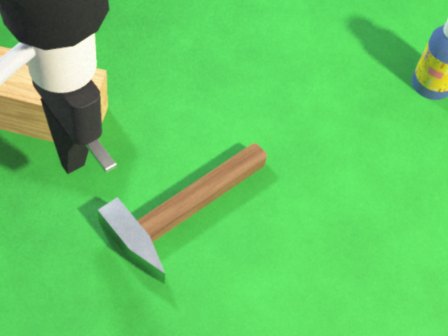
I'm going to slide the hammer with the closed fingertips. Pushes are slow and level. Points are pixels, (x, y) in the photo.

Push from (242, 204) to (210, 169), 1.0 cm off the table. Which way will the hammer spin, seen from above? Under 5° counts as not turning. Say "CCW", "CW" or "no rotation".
CCW
